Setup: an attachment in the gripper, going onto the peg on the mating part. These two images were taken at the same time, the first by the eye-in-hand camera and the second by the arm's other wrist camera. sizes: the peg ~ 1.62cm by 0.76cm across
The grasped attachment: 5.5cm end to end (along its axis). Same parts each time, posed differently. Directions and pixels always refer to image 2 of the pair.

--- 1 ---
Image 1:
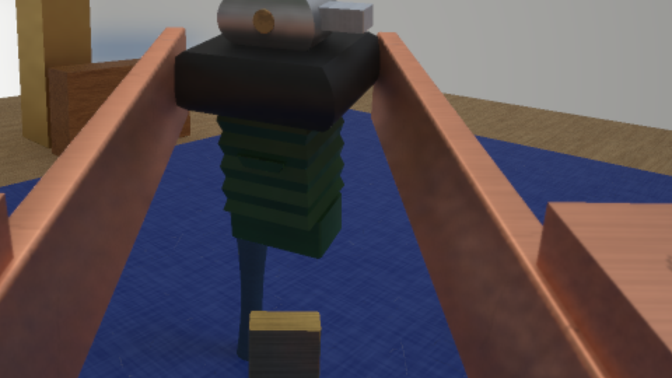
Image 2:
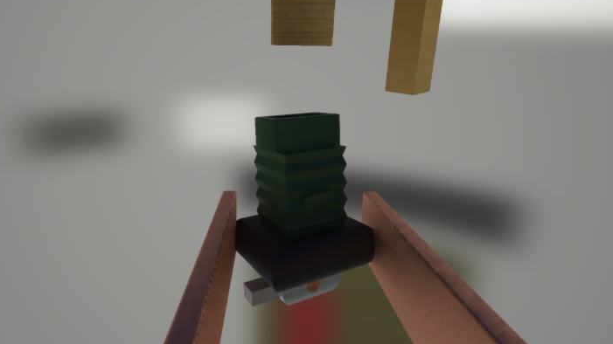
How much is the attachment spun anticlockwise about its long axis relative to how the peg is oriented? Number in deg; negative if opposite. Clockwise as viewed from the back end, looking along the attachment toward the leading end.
-26
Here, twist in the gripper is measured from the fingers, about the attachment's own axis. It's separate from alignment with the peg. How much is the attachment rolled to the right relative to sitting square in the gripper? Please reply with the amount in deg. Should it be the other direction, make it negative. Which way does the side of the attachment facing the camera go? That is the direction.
26
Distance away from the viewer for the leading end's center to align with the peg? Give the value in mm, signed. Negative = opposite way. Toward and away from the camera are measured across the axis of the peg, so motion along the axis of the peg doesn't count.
-2.7
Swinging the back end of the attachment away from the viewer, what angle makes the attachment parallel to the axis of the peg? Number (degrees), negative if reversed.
9
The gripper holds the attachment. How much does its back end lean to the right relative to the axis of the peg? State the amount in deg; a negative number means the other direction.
4
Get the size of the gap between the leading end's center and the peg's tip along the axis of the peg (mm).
20.2

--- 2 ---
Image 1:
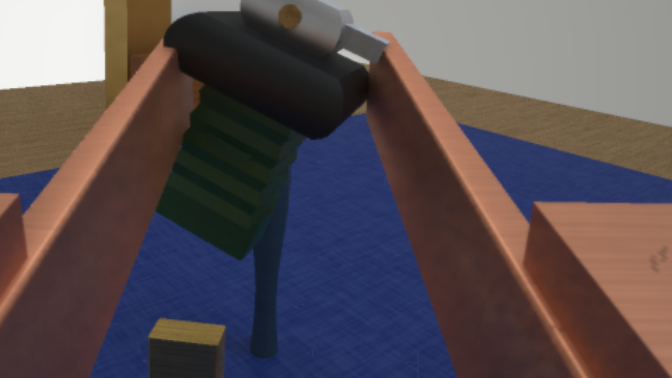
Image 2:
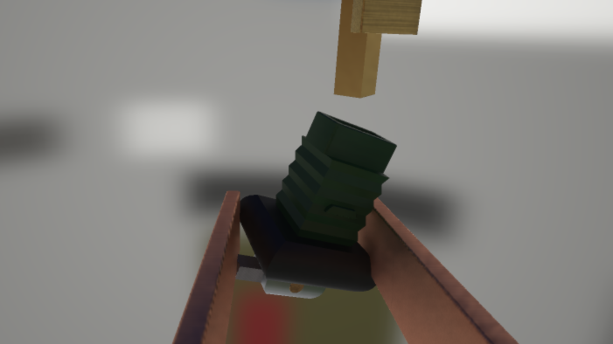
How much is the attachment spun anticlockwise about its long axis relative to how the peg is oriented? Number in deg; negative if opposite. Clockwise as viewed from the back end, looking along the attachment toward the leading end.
-10
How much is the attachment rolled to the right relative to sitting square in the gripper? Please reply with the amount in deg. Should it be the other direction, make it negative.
19
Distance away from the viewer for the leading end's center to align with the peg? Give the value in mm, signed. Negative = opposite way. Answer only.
1.6
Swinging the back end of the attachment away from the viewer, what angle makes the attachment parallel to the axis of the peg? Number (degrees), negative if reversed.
10
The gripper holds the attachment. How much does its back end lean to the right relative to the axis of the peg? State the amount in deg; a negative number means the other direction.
-19
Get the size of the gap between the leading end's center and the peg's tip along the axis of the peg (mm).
26.4

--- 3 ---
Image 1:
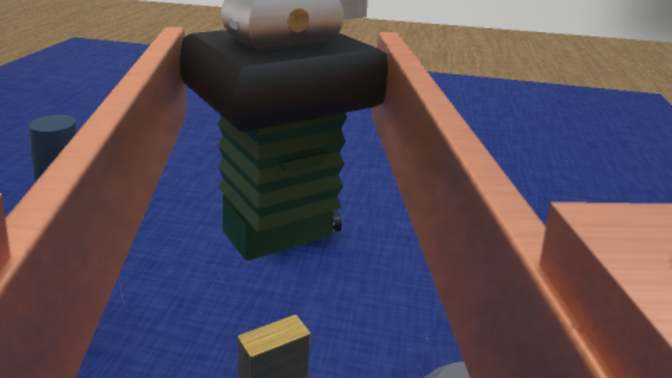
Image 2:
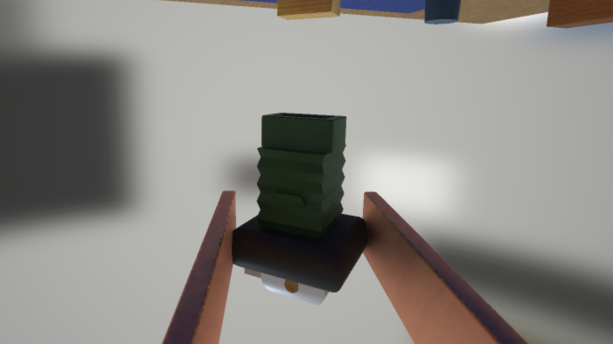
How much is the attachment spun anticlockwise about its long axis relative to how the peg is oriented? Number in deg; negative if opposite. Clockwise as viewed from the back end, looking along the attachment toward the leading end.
0
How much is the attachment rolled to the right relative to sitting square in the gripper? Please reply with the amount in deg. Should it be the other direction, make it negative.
-28
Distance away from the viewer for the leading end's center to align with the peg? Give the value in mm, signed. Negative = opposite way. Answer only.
-0.3
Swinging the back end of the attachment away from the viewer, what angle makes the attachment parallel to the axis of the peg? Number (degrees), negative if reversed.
0
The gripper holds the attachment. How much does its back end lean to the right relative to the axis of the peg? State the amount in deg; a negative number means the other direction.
0
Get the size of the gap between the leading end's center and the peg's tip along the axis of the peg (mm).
28.0

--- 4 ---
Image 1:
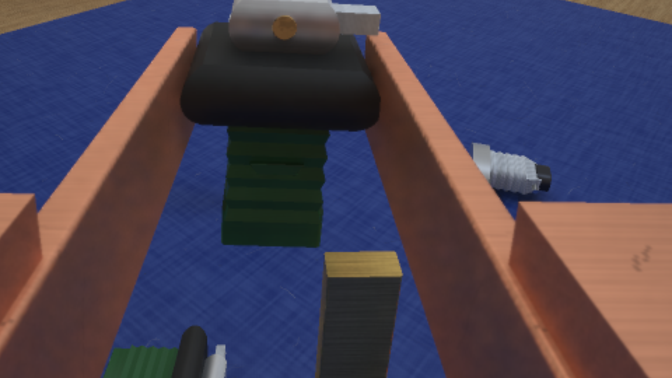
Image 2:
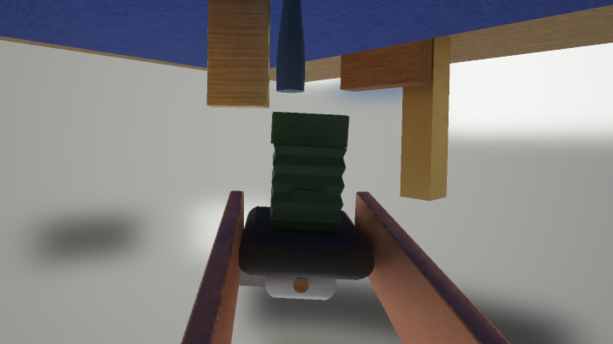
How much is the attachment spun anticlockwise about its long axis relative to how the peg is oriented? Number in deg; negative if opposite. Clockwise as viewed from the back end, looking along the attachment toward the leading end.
-1
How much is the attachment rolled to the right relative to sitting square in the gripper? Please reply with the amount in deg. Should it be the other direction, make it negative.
-1
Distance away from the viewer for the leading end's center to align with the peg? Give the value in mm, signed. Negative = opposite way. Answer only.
-10.3
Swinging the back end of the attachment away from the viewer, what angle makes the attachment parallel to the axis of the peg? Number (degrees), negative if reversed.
-4
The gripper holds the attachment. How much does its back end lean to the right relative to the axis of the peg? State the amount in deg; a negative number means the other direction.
-2
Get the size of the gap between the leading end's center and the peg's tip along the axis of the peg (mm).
0.9

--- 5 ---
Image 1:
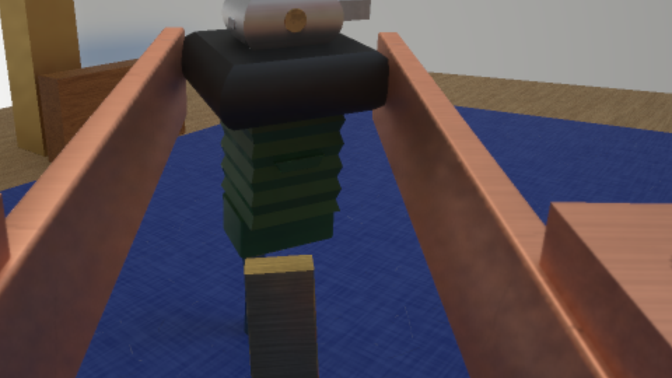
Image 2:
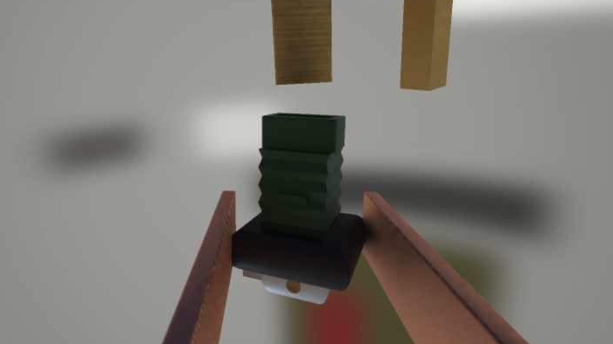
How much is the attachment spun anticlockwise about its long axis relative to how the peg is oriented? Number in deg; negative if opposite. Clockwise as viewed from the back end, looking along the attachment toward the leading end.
22
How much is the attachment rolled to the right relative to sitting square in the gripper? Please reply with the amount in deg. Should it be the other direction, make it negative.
-23
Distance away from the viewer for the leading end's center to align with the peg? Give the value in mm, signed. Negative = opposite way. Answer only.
3.4
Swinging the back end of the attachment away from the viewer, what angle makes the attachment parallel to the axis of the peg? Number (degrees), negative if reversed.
8
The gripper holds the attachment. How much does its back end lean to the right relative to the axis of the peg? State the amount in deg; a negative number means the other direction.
-3
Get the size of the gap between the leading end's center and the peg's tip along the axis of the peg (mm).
9.5
